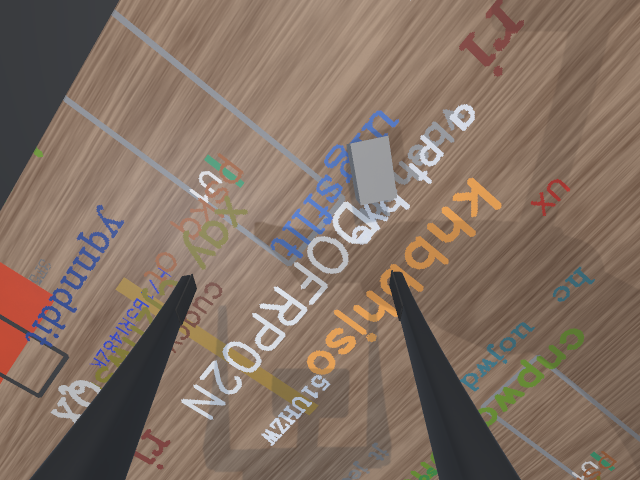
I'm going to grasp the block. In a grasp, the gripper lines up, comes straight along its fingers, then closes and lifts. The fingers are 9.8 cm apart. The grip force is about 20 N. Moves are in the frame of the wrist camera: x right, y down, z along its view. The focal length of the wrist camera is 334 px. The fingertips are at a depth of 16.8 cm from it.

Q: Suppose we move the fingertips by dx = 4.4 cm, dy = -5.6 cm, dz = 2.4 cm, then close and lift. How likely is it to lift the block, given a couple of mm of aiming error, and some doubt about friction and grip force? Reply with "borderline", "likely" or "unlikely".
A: borderline

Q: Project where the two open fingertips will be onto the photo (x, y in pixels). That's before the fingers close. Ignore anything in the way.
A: [287, 177] and [457, 174]
